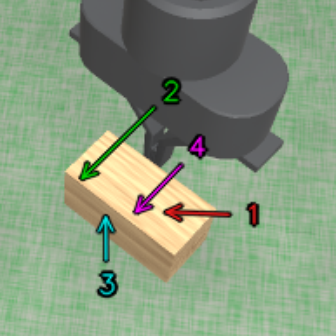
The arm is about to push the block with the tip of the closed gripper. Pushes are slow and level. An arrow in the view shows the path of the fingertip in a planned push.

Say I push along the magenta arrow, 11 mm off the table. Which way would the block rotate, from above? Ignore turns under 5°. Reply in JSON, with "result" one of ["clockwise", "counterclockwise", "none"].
{"result": "none"}
